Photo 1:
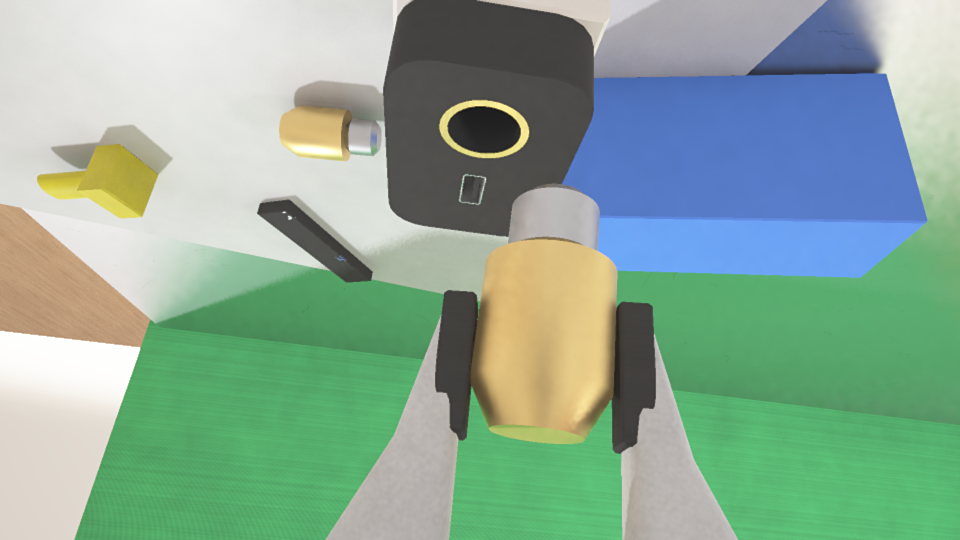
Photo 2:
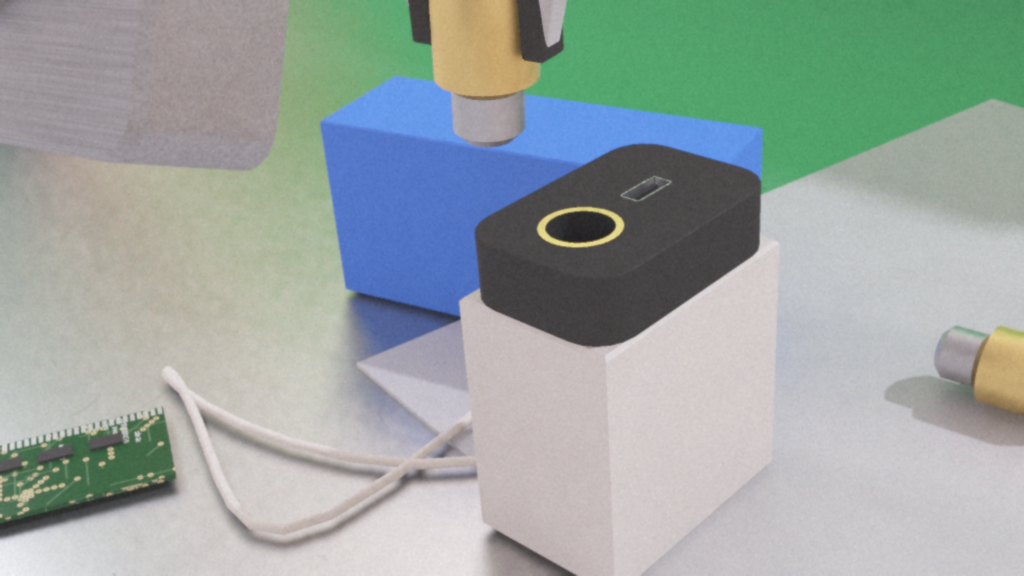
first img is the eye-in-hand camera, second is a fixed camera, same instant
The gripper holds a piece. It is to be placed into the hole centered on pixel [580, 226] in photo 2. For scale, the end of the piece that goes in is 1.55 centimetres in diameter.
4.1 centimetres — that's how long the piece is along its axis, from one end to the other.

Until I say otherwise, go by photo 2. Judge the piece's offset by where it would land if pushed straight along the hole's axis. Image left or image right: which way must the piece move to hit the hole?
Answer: Image right
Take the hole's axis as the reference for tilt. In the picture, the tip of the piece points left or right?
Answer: left
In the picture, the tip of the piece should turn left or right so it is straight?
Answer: right
